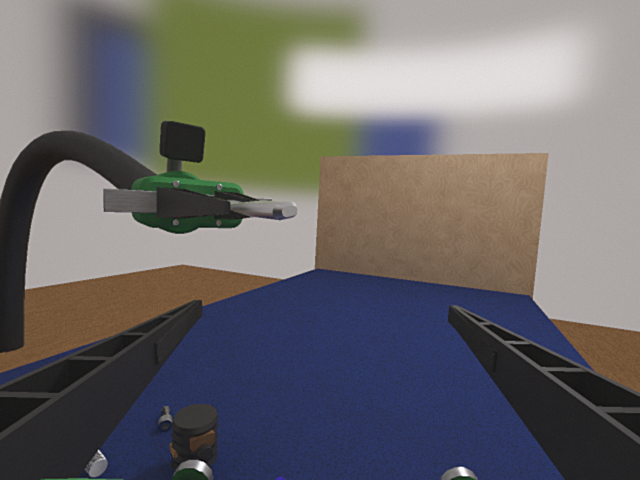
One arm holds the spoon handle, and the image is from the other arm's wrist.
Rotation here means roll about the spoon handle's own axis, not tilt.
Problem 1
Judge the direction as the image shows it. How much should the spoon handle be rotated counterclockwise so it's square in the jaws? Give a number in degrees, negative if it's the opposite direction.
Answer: -11
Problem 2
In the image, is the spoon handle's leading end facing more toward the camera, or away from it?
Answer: Toward
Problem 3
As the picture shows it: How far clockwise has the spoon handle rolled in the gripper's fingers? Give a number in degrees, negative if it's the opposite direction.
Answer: -11
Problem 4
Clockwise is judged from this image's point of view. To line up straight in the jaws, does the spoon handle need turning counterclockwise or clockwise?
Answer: Clockwise
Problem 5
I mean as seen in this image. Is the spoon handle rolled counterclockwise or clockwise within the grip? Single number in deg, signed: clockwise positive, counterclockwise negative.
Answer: -11
